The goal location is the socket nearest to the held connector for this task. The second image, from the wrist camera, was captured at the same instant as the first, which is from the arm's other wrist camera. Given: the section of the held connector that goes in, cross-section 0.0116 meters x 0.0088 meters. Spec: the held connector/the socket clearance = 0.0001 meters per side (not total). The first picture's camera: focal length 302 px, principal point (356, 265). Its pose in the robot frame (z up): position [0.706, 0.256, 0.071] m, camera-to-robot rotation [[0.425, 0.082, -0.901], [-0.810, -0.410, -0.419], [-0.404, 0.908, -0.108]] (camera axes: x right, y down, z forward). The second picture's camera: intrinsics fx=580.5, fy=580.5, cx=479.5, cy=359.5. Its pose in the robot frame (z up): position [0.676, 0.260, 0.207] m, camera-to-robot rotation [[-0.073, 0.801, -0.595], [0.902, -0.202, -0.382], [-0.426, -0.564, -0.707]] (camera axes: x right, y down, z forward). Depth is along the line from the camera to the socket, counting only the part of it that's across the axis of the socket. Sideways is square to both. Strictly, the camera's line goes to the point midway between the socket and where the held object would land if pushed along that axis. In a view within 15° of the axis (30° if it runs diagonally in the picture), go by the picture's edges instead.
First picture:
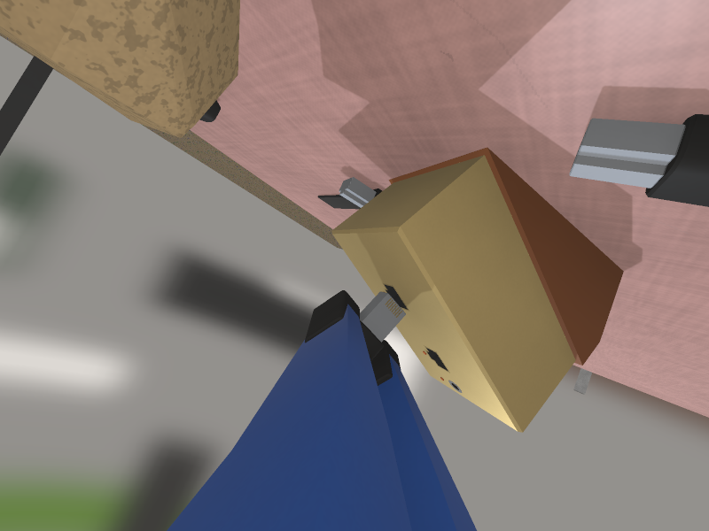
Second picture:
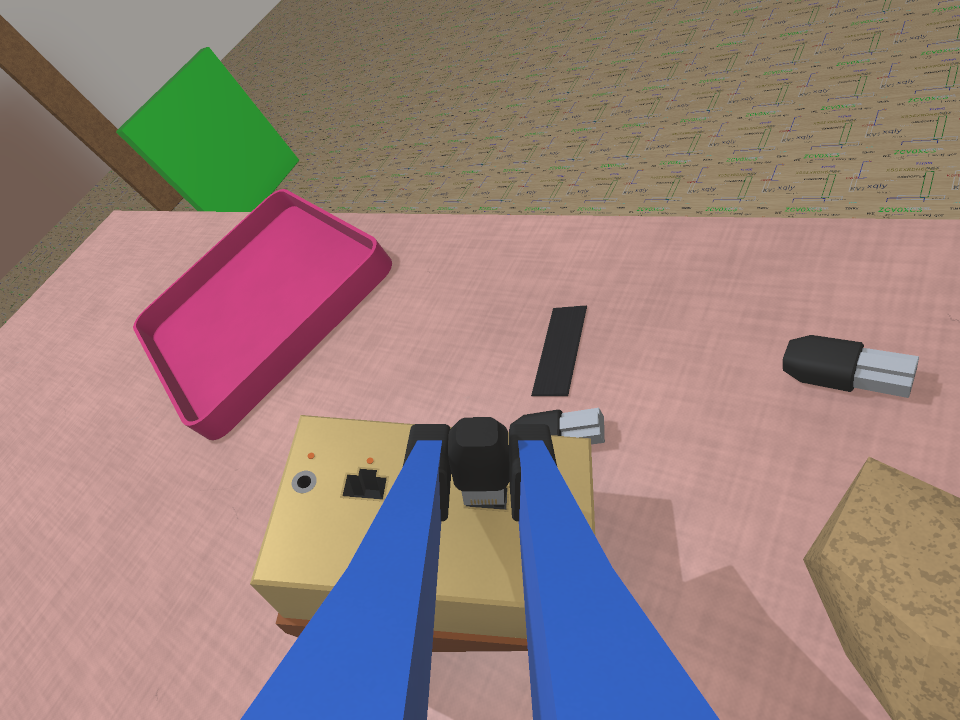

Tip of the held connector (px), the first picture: (393, 302)
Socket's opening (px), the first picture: (395, 296)
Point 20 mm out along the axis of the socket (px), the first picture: (358, 331)
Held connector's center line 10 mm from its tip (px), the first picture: (376, 321)
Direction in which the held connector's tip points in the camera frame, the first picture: [0.68, -0.69, 0.26]
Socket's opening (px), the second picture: (486, 497)
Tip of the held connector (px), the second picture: (484, 494)
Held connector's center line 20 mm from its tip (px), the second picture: (480, 462)
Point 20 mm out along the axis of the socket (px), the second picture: (490, 466)
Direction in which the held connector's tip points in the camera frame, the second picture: [0.05, 0.60, 0.80]
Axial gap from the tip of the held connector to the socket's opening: 2 mm
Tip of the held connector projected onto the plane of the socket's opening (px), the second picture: (483, 497)
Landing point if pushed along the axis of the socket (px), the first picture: (397, 298)
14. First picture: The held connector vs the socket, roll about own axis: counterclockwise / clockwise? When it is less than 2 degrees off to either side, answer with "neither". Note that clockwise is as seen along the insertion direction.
Counterclockwise
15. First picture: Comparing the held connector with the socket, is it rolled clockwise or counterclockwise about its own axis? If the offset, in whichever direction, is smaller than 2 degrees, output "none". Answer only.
Counterclockwise
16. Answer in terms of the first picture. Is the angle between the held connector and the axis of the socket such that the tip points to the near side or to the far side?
Near side
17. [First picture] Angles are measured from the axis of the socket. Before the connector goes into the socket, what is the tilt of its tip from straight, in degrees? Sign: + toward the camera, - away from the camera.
+3°
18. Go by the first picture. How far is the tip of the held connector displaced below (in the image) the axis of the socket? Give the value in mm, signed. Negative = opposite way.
1
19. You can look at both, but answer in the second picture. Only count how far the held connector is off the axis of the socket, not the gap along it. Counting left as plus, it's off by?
1 mm
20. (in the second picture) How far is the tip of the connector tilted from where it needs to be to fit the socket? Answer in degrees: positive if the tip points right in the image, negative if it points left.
+5°
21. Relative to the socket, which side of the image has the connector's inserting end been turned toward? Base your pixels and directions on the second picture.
Right
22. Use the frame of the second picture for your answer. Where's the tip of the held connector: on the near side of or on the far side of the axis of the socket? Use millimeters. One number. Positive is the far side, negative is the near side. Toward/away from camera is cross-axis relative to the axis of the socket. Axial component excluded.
0
